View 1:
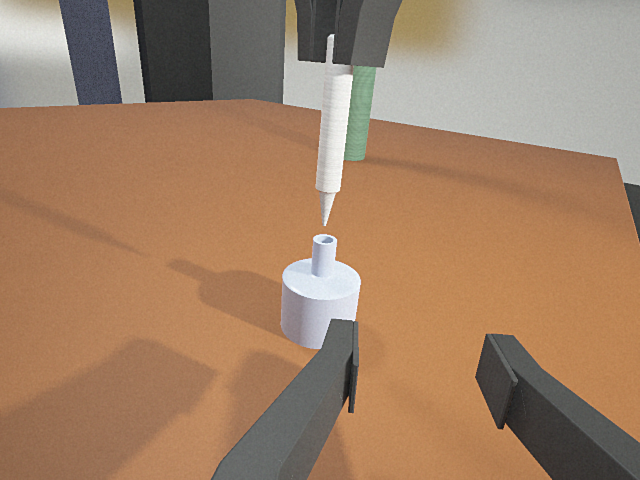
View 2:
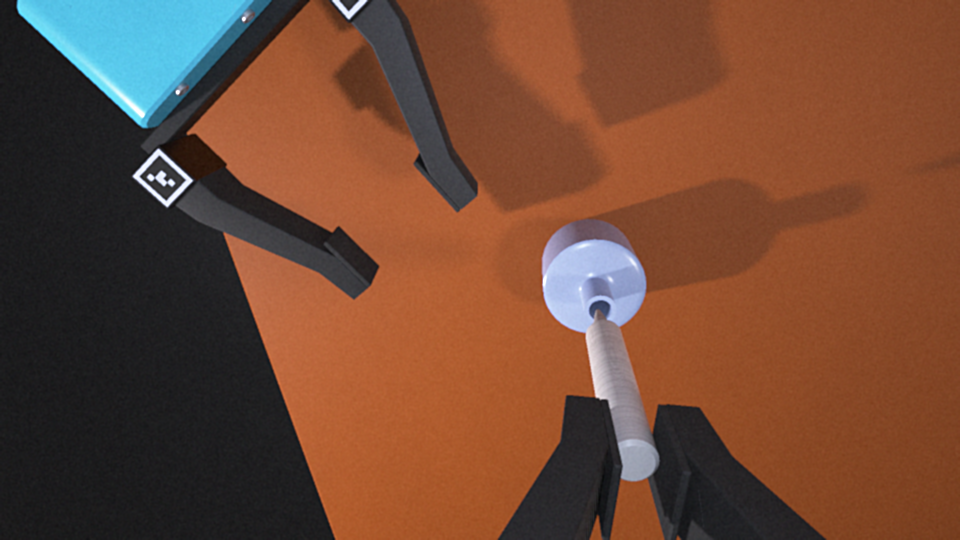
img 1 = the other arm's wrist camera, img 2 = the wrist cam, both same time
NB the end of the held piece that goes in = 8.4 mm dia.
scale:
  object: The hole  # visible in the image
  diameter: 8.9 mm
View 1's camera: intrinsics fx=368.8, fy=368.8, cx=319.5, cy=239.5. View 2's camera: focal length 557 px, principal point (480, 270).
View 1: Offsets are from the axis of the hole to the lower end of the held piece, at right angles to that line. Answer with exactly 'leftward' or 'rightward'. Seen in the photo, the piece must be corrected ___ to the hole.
rightward
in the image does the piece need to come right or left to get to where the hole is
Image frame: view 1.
right
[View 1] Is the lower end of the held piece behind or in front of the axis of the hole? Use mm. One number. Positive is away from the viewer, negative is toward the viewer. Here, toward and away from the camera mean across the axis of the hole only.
-5
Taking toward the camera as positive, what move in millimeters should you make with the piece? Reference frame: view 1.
-5 mm
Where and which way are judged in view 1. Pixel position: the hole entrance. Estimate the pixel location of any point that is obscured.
(325, 239)
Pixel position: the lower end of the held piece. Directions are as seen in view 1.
(324, 225)
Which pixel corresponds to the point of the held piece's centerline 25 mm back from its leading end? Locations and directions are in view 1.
(328, 177)
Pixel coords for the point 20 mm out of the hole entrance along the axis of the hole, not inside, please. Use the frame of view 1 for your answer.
(328, 203)
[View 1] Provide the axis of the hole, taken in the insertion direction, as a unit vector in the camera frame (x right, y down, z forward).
[-0.08, 0.90, 0.43]
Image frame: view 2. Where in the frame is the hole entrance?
(600, 310)
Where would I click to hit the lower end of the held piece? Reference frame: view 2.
(597, 311)
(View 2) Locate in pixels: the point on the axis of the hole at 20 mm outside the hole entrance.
(606, 334)
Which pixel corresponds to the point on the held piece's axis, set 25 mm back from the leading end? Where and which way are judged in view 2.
(605, 343)
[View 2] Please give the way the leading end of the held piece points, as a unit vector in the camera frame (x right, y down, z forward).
[0.10, -0.35, 0.93]
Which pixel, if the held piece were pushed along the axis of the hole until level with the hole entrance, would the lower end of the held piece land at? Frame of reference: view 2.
(595, 300)
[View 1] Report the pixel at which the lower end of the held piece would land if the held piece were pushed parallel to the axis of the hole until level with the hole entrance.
(322, 243)
